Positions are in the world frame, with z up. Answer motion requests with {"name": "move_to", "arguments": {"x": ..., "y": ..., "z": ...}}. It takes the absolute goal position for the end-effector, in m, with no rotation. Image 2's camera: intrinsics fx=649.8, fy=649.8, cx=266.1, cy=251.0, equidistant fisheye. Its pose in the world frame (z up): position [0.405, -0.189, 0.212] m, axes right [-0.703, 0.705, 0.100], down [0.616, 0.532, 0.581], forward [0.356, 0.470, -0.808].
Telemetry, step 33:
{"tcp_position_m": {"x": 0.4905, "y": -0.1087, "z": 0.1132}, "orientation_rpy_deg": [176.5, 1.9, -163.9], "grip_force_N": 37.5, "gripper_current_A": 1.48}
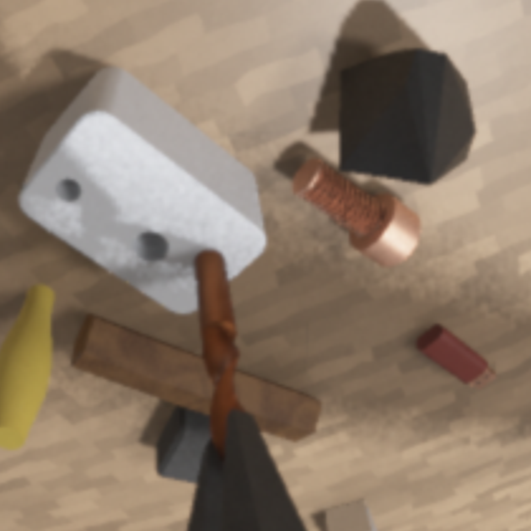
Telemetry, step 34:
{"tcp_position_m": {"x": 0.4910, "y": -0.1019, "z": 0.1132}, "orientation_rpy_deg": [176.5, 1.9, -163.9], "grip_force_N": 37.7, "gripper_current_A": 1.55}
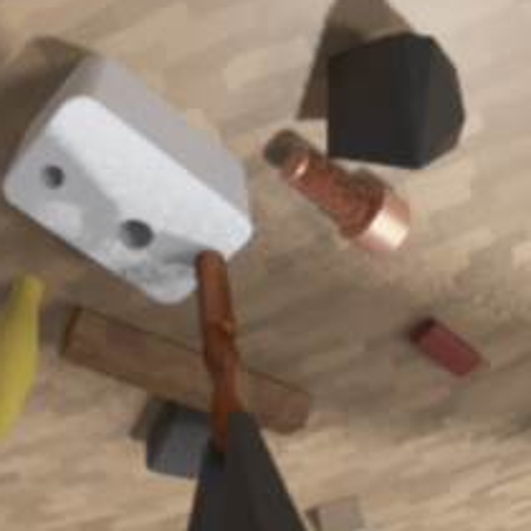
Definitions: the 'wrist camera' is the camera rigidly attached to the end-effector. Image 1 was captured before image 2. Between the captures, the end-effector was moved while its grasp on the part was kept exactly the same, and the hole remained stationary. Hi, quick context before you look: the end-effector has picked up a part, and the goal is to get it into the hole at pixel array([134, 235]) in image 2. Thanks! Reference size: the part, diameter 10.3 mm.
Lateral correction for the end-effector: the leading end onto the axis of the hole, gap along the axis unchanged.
{"name": "move_to", "arguments": {"x": 0.4994, "y": -0.1264, "z": 0.1132}}
